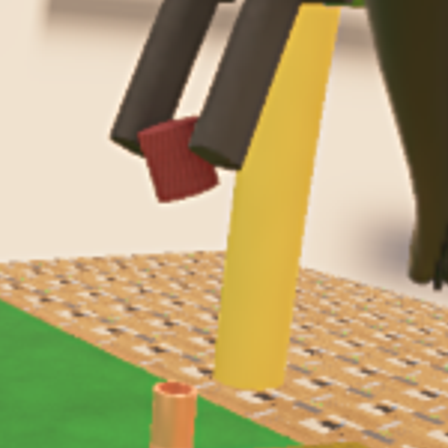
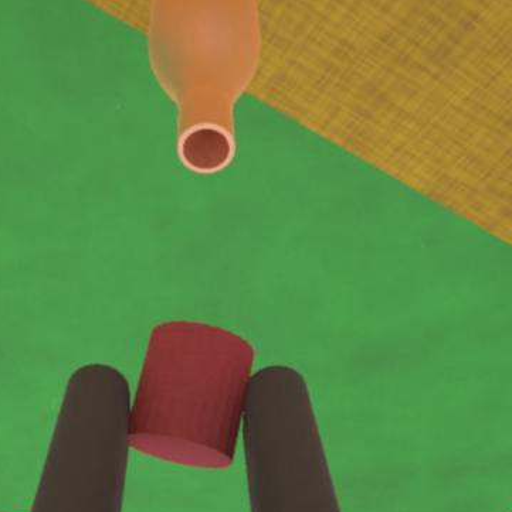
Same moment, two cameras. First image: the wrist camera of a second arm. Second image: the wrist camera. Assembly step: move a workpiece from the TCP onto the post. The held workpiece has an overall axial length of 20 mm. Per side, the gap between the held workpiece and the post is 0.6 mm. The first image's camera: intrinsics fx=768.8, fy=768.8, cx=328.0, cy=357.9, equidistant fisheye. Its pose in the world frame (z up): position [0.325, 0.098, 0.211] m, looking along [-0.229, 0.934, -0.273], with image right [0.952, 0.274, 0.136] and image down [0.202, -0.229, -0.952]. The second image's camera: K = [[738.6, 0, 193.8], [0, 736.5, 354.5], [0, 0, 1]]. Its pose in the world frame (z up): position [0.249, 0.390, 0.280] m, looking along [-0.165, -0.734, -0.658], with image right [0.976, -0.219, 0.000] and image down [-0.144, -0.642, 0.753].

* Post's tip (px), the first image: (175, 388)
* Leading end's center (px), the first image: (188, 191)
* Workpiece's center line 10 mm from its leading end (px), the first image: (179, 158)
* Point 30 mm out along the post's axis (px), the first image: (184, 290)
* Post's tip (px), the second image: (206, 149)
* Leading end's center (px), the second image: (202, 344)
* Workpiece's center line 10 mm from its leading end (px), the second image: (190, 396)
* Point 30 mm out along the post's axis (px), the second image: (207, 234)
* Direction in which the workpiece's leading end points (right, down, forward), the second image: [0.21, -0.91, 0.35]
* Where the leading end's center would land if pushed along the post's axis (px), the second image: (201, 153)
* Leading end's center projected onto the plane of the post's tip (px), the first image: (170, 388)
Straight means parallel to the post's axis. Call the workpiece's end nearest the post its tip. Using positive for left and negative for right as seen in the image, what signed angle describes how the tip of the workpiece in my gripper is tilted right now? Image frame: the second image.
-13°
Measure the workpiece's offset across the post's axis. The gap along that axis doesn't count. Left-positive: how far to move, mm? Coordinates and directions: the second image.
-1.2 mm
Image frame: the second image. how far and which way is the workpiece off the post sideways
1.2 mm left
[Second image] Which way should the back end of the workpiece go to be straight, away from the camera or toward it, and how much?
Toward the camera, 20 degrees.
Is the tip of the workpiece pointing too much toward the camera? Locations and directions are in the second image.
Yes
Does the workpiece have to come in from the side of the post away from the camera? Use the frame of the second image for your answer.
Yes
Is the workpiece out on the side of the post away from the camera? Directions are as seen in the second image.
Yes
